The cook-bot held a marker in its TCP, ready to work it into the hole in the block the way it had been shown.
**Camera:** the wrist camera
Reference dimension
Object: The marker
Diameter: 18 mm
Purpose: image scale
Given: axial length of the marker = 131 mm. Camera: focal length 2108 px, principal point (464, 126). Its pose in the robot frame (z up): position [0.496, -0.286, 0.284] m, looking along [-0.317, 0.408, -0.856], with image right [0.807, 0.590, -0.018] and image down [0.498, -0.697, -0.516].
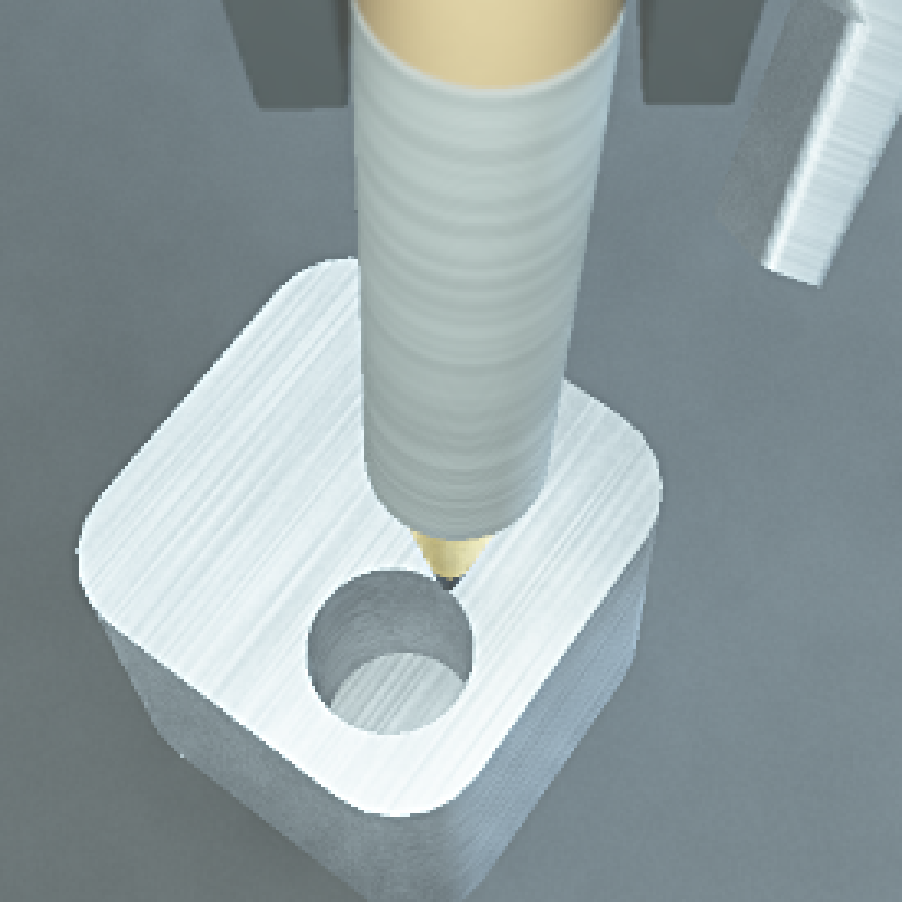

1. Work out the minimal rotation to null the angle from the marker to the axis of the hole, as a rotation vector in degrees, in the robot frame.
[2, -2, 0]

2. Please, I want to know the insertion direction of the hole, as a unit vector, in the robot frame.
[0.00, 0.00, -1.00]

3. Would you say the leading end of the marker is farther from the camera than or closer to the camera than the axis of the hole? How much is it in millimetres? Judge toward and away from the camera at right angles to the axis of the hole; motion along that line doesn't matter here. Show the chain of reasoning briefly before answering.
Lower end at (448, 583), hole at (390, 649)
Gap along the axis ≈ 0.2 mm
Pushed straight in, it lands at (448, 584)
Its miss has a component of 58.3 px farther from the camera
Scale that way ≈ 8.74 px/mm
Offset = 58.3 / 8.74 = 6.7 mm
Final answer: Farther, 6.7 mm

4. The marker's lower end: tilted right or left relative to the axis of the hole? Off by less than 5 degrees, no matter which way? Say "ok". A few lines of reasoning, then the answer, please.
Lower end at (448, 583)
50 mm back along its center line: (460, 403)
If it were straight, that would be at (434, 404)
The difference has a component of 25.4 px right
At about 10.85 px/mm, that's 25.4 / 10.85 = 2.3 mm
Its tail end leans asin(2.3 / 50) = 3° that way, so its lower end points left
Final answer: ok

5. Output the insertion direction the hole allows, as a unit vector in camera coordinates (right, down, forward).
[0.02, 0.52, 0.86]

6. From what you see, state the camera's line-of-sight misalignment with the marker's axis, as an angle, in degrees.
19 degrees

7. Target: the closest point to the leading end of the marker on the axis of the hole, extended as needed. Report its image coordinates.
(390, 649)
